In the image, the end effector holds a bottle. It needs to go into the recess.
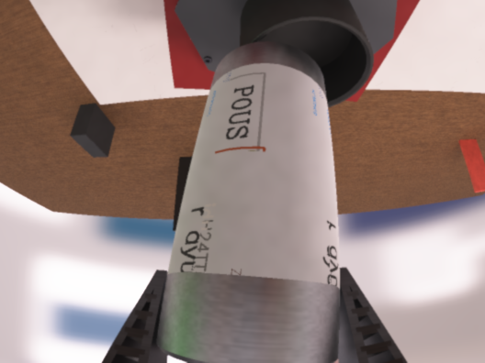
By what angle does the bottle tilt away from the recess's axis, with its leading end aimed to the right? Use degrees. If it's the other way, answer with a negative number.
+4
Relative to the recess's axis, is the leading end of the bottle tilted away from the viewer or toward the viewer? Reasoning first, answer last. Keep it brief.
Leading end at (268, 85)
50 mm back along its center line: (263, 157)
If it were straight, that would be at (273, 164)
The difference has a component of 6.5 px toward the viewer
At about 0.94 px/mm, that's 6.5 / 0.94 = 6.9 mm
Its tail end leans asin(6.9 / 50) = 8° that way, so its leading end points away from the viewer
Answer: away
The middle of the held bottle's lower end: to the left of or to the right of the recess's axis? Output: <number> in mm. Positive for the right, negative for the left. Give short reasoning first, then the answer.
Leading end at (268, 85), recess at (308, 72)
Gap along the axis ≈ 6.1 mm
Pushed straight in, it lands at (268, 78)
Its miss has a component of 40.2 px to the left
Scale that way ≈ 1.7 px/mm
Offset = 40.2 / 1.7 = 23.6 mm
Answer: -23.6
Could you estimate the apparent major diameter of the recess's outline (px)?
122 px
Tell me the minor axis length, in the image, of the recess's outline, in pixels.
84 px
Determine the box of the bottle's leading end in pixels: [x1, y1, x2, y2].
[217, 42, 320, 119]
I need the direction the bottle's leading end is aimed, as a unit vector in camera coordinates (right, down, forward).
[0.09, -0.80, 0.59]
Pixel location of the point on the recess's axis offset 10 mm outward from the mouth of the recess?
(310, 85)
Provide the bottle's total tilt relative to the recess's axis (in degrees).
9 degrees
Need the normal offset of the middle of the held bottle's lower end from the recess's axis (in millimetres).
23.7 mm
